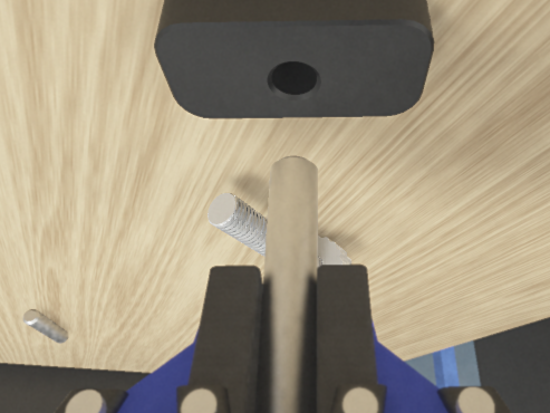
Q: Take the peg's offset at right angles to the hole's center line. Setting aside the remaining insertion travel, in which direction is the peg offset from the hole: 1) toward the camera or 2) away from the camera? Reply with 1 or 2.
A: 2
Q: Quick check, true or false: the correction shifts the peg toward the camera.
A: True
